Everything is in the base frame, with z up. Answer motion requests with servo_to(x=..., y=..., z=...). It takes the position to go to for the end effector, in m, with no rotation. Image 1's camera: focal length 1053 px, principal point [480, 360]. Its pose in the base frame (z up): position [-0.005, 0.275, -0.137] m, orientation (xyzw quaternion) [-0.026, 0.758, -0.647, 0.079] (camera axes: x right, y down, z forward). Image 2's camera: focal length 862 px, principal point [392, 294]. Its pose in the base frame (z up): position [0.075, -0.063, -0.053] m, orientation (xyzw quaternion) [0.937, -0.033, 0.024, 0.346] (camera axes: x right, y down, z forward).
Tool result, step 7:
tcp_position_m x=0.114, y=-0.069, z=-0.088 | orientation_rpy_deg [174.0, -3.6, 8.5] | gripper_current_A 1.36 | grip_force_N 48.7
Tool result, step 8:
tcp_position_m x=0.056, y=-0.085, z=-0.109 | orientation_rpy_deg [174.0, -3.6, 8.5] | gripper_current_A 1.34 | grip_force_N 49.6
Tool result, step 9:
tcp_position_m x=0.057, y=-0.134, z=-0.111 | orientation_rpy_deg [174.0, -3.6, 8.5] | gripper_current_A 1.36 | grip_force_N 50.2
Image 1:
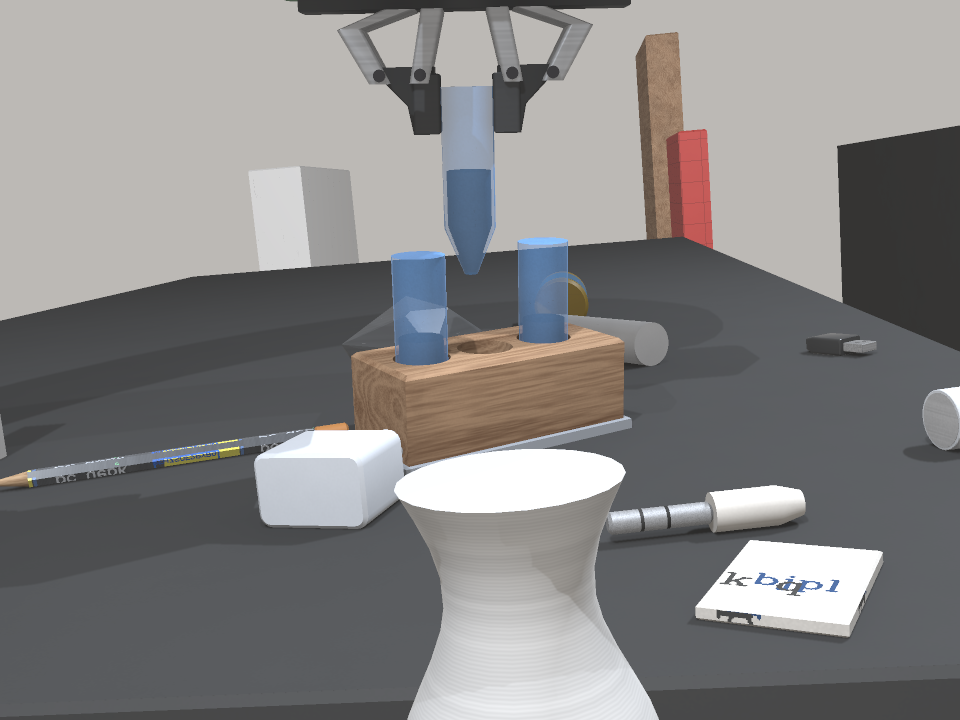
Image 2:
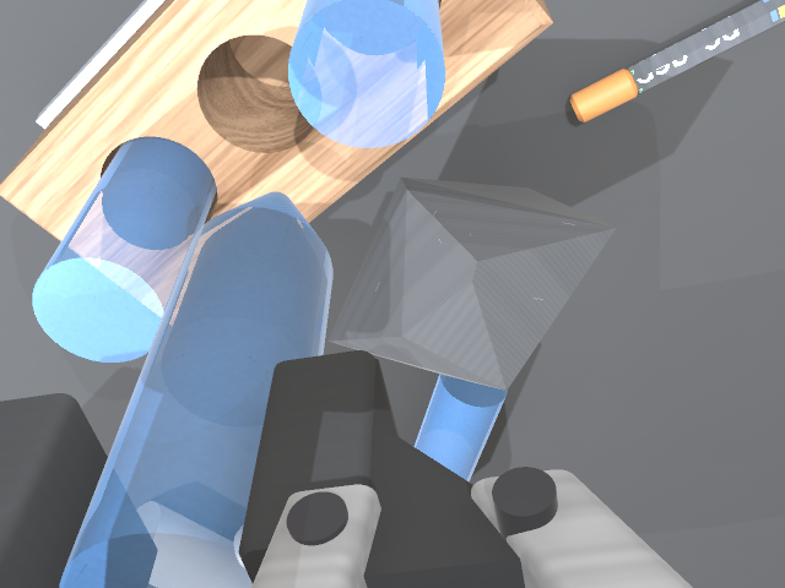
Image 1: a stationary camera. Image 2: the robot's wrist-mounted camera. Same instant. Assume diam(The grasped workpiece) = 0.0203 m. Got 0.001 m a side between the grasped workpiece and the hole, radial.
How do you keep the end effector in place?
servo_to(x=0.057, y=-0.134, z=-0.111)

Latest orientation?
[174.0, -3.6, 8.5]

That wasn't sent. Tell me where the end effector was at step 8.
x=0.056, y=-0.085, z=-0.109
